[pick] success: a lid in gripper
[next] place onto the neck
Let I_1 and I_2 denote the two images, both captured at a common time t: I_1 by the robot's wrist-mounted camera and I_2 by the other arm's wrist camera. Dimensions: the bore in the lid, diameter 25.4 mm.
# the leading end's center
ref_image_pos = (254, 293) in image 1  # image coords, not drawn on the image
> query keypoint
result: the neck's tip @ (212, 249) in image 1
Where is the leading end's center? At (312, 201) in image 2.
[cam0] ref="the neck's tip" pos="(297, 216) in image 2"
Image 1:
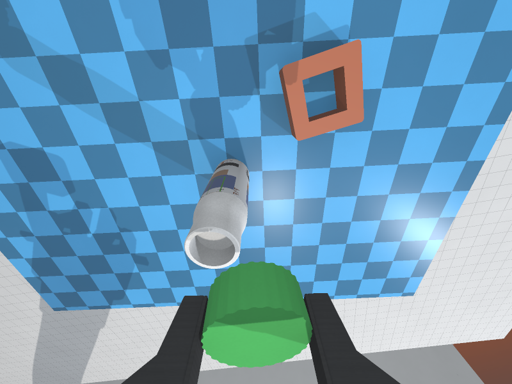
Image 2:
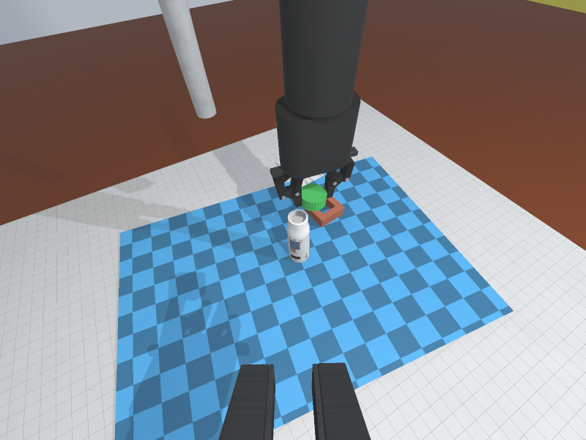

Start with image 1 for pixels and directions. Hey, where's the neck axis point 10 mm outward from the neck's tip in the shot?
(207, 268)
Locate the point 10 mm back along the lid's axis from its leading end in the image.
(257, 325)
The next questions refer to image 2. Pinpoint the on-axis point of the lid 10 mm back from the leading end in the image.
(313, 195)
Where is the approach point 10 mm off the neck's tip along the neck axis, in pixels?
(297, 211)
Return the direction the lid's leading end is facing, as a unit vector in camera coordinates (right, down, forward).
[-0.01, 0.63, 0.78]
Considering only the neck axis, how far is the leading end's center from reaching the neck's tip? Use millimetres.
21 mm
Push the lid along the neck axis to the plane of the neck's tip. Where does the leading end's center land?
(312, 212)
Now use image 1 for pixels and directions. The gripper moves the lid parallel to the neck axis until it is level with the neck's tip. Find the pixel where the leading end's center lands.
(254, 249)
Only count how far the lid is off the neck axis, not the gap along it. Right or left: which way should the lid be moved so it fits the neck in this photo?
left
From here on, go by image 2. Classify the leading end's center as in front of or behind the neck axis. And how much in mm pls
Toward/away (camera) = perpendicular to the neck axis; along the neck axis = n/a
Behind, 6 mm
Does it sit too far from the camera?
Yes.
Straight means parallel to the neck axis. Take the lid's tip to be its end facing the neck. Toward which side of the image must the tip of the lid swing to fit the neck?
Right
